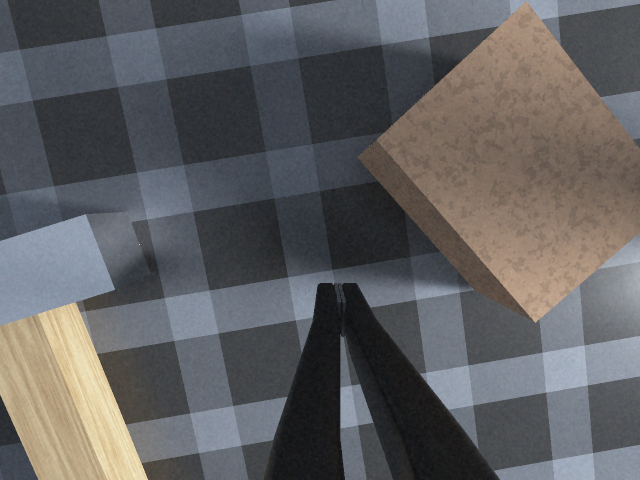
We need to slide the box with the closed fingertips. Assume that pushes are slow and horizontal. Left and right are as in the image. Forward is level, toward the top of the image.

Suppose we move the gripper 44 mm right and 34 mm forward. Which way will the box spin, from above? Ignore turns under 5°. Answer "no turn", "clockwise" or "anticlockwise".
no turn

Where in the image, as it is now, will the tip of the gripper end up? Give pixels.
(466, 201)

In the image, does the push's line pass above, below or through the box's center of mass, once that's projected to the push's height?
Through it
